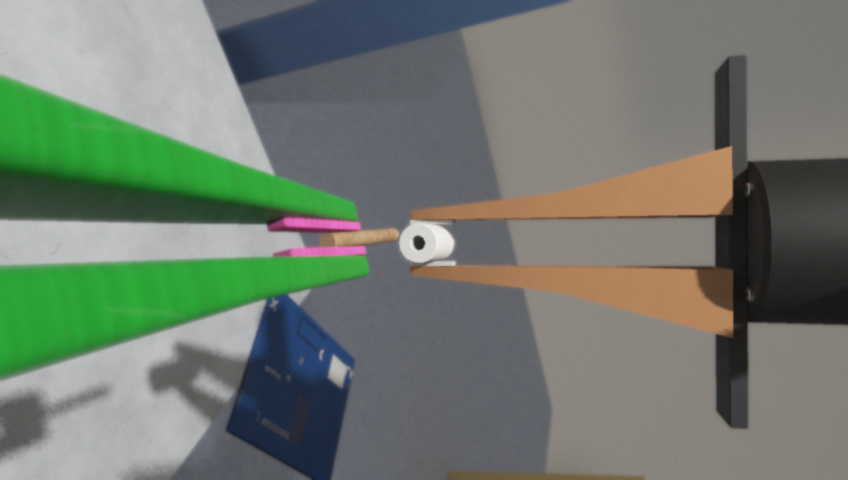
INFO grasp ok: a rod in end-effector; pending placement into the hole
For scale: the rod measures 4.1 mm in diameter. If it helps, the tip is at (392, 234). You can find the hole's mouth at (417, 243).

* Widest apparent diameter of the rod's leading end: 13 px
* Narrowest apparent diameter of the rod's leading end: 12 px
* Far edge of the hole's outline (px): (410, 243)
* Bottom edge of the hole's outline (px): (417, 250)
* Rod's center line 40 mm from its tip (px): (342, 240)
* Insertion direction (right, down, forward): [0.25, 0.00, 0.97]
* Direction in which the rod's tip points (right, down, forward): [0.26, -0.04, 0.96]
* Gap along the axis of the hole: 27 mm
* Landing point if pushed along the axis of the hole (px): (415, 235)

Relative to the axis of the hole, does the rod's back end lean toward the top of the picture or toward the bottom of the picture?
Down

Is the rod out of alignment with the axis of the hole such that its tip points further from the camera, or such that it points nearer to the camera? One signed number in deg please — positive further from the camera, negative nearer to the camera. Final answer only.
-1

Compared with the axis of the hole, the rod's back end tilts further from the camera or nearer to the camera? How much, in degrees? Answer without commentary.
Further, 1°
